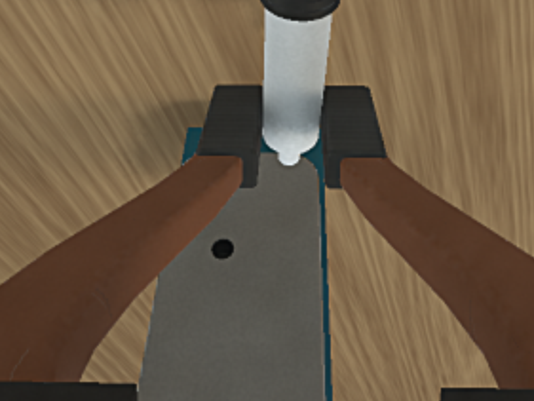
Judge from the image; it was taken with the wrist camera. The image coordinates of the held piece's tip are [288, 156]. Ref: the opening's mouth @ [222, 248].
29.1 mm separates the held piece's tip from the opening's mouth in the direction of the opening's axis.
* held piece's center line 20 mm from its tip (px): [293, 87]
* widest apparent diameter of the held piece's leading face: 22 px
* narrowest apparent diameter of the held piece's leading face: 17 px
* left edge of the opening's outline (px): [211, 249]
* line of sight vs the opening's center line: 30.4°
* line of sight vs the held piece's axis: 37.7°
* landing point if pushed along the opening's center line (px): [288, 235]
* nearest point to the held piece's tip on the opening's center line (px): [213, 170]
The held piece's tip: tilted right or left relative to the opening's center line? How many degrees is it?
left, 2.2°
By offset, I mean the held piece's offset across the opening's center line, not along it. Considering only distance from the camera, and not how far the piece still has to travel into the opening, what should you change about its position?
Move it closer to the camera
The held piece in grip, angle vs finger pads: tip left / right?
left
